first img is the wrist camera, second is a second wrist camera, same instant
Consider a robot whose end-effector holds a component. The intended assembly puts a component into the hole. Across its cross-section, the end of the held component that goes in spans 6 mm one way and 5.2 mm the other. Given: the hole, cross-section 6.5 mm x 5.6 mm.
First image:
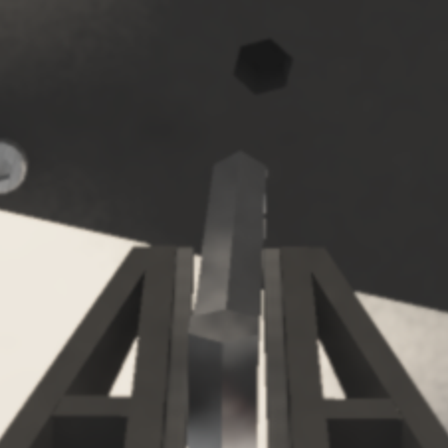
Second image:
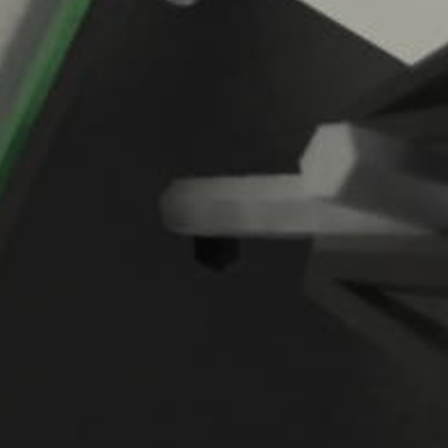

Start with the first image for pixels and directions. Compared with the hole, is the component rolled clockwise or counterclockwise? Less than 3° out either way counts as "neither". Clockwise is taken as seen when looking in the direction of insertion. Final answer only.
Counterclockwise
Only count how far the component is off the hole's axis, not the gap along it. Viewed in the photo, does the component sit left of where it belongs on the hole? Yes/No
Yes
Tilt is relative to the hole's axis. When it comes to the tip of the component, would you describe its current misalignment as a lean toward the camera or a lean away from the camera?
Away
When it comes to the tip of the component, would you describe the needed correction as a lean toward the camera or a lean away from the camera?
Toward
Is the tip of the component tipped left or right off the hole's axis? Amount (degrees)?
Right, 1°
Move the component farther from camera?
No
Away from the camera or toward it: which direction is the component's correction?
Toward the camera.
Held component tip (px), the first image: (240, 178)
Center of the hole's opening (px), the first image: (263, 66)
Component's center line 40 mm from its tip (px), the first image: (225, 348)
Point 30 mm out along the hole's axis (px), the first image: (264, 186)
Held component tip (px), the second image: (181, 206)
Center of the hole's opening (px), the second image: (216, 244)
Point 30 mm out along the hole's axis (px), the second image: (375, 253)
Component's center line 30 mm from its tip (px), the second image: (373, 207)
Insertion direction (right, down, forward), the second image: [-0.28, 0.00, 0.96]
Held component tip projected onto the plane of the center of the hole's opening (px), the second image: (148, 206)
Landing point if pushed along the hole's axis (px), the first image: (240, 147)
